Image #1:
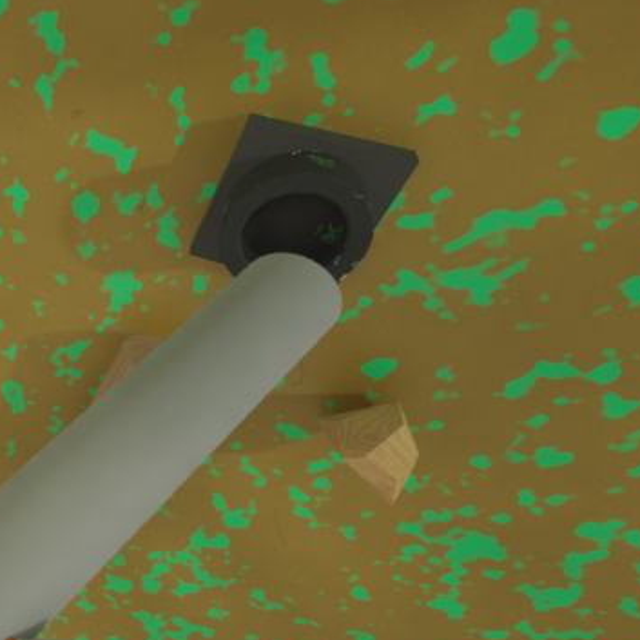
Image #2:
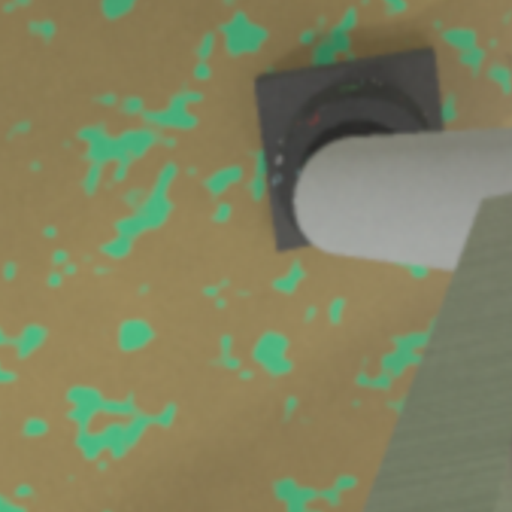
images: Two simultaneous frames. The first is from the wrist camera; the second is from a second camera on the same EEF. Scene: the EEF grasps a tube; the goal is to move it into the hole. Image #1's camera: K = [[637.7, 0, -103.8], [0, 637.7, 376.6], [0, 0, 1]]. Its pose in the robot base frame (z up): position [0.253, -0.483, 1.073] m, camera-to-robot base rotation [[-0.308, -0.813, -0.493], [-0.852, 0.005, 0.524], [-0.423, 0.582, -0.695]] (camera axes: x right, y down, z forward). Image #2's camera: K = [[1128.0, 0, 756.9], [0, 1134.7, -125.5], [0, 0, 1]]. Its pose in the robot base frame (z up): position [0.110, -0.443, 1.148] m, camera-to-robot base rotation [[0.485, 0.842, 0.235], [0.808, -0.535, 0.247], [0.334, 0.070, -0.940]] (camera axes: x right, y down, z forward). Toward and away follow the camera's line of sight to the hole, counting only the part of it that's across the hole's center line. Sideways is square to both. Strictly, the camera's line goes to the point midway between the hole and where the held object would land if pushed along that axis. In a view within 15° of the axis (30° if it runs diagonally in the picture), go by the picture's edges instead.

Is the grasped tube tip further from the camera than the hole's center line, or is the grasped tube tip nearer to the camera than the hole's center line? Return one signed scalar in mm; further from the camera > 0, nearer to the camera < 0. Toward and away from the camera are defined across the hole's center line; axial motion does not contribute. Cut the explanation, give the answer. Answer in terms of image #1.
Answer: 3.2
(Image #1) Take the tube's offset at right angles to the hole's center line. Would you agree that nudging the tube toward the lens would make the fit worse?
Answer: No
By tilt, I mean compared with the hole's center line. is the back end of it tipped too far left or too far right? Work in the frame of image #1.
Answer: left
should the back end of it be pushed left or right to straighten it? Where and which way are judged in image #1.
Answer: right
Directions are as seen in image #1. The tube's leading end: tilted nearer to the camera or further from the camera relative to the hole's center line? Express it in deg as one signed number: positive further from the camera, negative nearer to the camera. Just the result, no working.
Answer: -1
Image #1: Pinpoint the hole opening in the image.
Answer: (292,238)
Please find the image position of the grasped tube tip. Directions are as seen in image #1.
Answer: (288,296)
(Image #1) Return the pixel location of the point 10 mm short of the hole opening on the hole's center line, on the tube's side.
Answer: (292,257)
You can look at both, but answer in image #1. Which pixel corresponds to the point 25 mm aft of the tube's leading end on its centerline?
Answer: (224,357)
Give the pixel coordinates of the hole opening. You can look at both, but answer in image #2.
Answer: (357,173)
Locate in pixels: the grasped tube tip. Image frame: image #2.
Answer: (351,195)
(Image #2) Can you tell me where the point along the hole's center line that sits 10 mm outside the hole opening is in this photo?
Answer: (357,189)
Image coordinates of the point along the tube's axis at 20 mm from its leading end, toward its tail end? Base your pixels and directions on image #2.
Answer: (395,196)
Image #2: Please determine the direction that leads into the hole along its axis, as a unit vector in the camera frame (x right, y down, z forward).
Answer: [-0.33, -0.07, 0.94]
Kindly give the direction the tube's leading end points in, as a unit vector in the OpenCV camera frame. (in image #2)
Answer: [-0.64, 0.20, 0.74]
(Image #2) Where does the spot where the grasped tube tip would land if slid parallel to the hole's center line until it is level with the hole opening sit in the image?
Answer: (352,158)
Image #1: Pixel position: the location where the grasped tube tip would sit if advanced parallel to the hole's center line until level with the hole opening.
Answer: (288,250)
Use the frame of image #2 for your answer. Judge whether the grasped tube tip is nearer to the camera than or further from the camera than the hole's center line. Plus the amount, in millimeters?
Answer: 3.1 mm nearer
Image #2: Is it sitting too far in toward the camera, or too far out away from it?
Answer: Too far in toward the camera
